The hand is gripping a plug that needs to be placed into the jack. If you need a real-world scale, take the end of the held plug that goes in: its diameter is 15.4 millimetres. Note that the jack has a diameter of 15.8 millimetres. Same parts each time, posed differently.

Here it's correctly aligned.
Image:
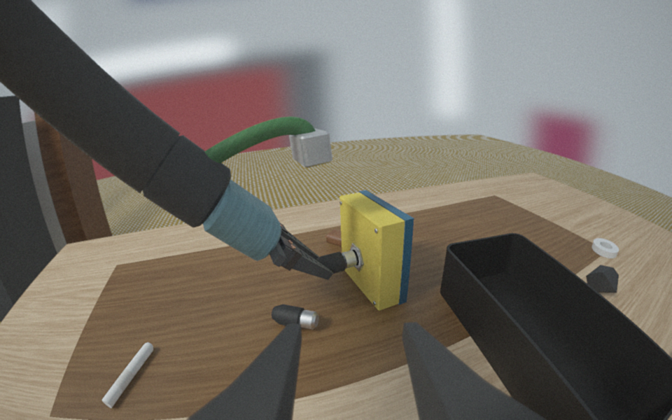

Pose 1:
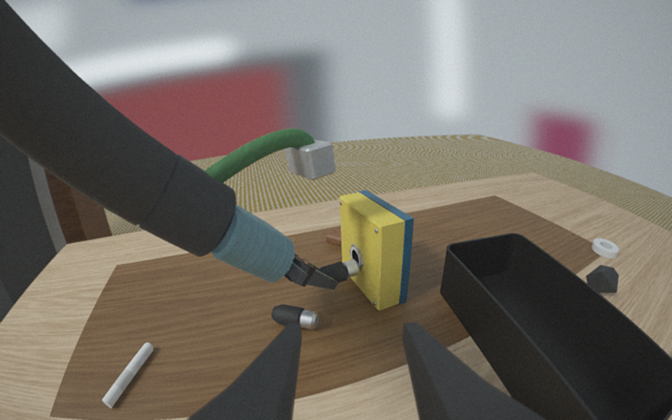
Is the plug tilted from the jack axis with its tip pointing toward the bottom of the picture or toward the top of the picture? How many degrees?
up, 2 deg

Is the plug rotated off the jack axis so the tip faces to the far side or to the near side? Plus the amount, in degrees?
near side, 5 deg

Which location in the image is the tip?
[357, 266]
